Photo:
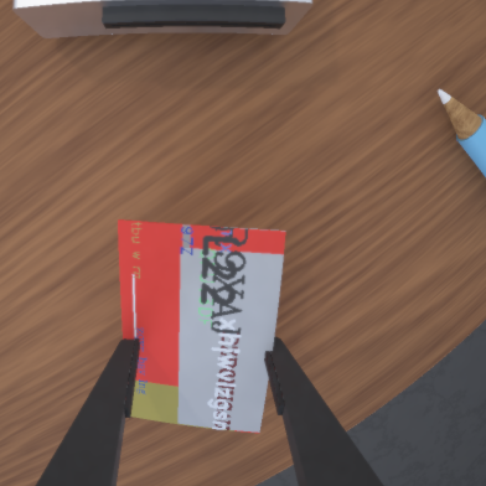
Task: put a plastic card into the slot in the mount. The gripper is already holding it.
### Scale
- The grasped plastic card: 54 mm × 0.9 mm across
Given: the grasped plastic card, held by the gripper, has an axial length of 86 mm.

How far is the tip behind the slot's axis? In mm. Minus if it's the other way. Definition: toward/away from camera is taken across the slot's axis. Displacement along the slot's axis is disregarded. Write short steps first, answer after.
Tip at (199, 225), slot at (194, 23)
Gap along the axis ≈ 65.6 mm
Pushed straight in, it lands at (197, 20)
Its miss has a component of 3.3 px toward the viewer
Scale that way ≈ 0.97 px/mm
Offset = 3.3 / 0.97 = 3.4 mm
Answer: -3.4

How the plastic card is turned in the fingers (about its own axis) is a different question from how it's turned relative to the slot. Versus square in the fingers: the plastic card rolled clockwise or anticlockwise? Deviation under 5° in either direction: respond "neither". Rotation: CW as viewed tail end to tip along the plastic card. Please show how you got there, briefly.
Across its tip, its midline runs from (122, 219) to (281, 230)
Square in the fingers, that would run from (118, 224) to (279, 225)
So it's rolled about 11° anticlockwise
Answer: Anticlockwise

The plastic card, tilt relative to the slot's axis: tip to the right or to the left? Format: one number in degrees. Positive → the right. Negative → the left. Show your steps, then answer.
Tip at (199, 225)
50 mm back along its center line: (195, 356)
If it were straight, that would be at (198, 368)
The difference has a component of 3.1 px to the left
At about 2.86 px/mm, that's 3.1 / 2.86 = 1.1 mm
Its tail end leans asin(1.1 / 50) = 1° that way, so its tip points to the right
Answer: 1

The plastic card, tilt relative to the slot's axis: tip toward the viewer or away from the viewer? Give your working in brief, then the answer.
Tip at (199, 225)
50 mm back along its center line: (195, 356)
If it were straight, that would be at (198, 368)
The difference has a component of 10.4 px away from the viewer
At about 1.26 px/mm, that's 10.4 / 1.26 = 8.3 mm
Its tail end leans asin(8.3 / 50) = 10° that way, so its tip points toward the viewer
Answer: Toward

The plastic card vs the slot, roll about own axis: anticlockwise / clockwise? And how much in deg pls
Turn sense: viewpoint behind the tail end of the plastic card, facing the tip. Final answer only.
Anticlockwise, 11°
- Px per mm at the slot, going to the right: 3.0
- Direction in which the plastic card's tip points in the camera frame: [0.01, -0.97, -0.22]
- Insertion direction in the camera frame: [-0.01, -1.00, -0.06]
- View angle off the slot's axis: 71°
